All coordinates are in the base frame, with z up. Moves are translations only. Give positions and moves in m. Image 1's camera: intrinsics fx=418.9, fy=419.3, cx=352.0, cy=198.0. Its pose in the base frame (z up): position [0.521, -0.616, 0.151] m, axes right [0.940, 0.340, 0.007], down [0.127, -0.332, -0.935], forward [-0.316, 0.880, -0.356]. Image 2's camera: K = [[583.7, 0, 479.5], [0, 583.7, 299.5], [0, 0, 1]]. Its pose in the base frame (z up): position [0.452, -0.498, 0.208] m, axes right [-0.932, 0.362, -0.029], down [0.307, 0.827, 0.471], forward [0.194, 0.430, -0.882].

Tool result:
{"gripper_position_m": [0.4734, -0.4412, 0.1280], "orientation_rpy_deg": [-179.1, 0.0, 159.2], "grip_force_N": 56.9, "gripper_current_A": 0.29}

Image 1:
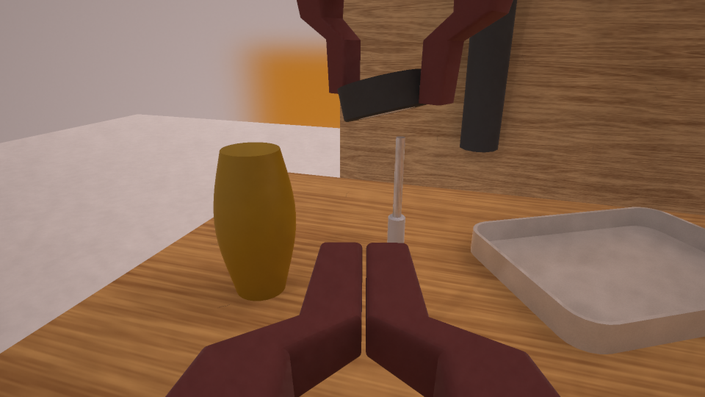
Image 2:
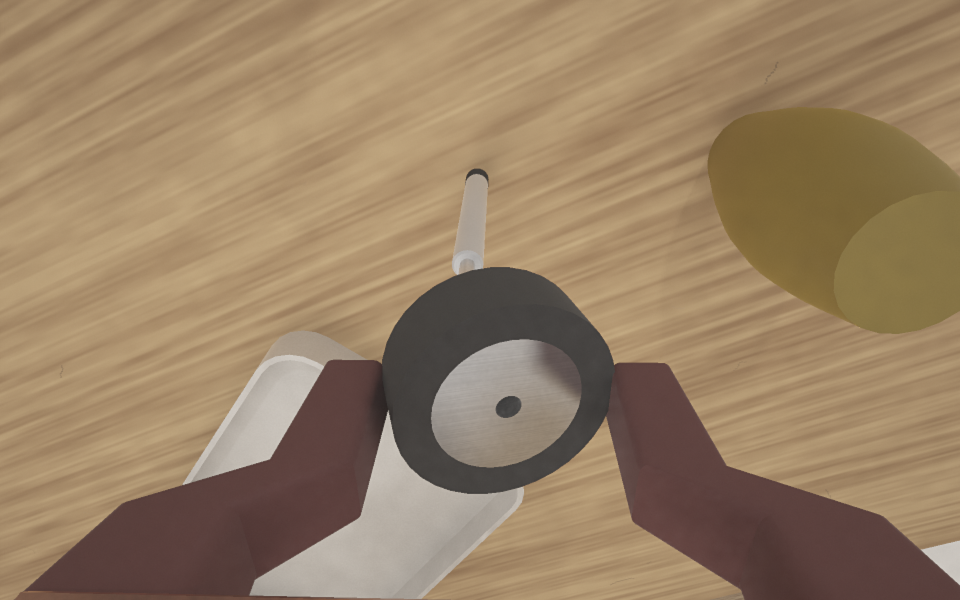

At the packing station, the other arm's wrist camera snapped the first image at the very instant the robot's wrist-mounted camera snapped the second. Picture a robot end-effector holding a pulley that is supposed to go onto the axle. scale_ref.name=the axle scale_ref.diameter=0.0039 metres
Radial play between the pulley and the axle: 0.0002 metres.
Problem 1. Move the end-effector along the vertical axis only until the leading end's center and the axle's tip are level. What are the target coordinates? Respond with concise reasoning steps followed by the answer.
Now at [0.4734, -0.4412, 0.1280]
Move by [0.0000, 0.0000, -0.0099]
x: 0.4734 + 0.0000 = 0.4734
y: -0.4412 + 0.0000 = -0.4412
z: 0.1280 - 0.0099 = 0.1181
So: [0.4734, -0.4412, 0.1181]
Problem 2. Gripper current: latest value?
0.29 A
